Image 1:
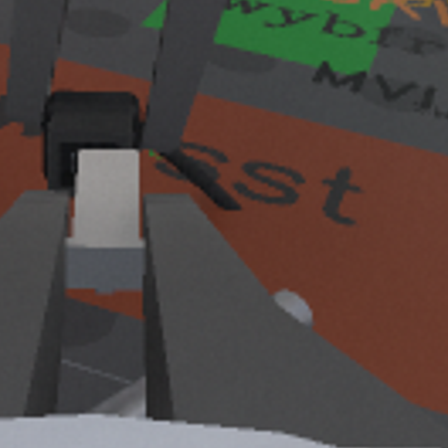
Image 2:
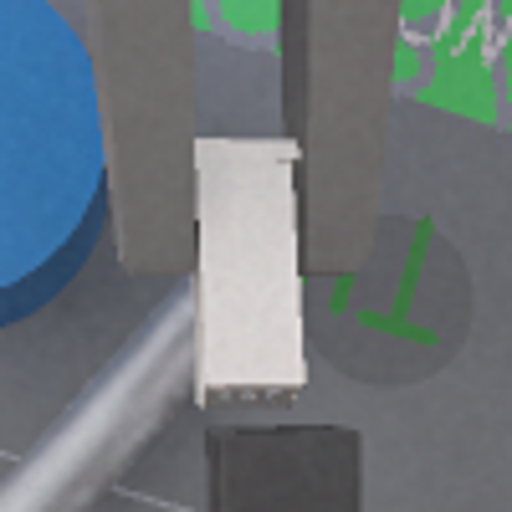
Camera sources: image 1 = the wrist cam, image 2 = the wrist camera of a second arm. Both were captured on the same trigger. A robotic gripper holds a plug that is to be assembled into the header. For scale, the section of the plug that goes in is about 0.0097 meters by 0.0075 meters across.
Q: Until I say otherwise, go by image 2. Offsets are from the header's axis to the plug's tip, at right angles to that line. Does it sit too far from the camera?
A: No.
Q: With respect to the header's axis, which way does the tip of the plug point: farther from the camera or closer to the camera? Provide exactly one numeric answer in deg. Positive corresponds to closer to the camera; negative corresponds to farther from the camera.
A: 18
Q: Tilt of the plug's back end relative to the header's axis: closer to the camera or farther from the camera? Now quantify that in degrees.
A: 18° farther
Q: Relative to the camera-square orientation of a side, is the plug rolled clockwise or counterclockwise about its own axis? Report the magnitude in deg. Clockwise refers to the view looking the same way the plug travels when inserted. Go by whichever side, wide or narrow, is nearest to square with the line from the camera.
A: 9° counterclockwise
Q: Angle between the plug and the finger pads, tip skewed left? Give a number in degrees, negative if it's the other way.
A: 1
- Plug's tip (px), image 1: [108, 167]
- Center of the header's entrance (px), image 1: [89, 165]
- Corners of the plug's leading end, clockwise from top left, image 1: [79, 147], [139, 149], [137, 186], [79, 185]
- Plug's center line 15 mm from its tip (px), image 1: [106, 223]
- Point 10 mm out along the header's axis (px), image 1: [88, 183]
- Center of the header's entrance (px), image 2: [281, 429]
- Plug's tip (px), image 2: [250, 397]
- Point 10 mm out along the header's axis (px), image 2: [280, 329]
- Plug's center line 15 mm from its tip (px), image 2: [243, 255]
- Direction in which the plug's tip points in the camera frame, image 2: [0.06, 0.98, -0.17]
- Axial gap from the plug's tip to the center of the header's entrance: 3 mm
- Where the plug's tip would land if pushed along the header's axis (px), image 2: [251, 430]
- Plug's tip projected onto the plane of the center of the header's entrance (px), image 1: [109, 161]
